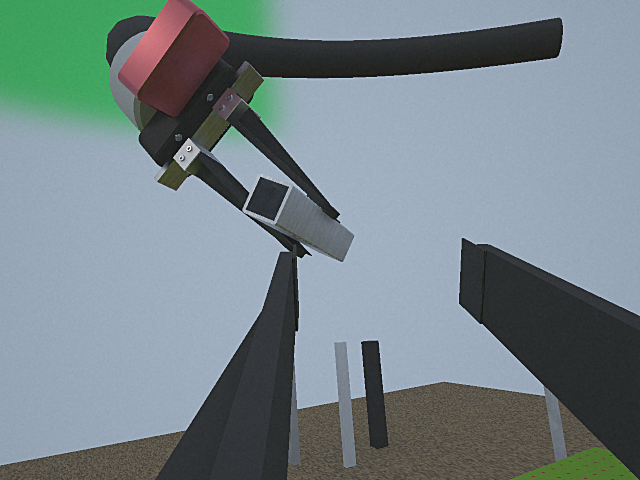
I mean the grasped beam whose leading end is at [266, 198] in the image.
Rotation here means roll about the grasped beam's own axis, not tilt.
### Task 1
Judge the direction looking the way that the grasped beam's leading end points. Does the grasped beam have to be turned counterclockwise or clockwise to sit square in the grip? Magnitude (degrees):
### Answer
counterclockwise, 19.8 deg
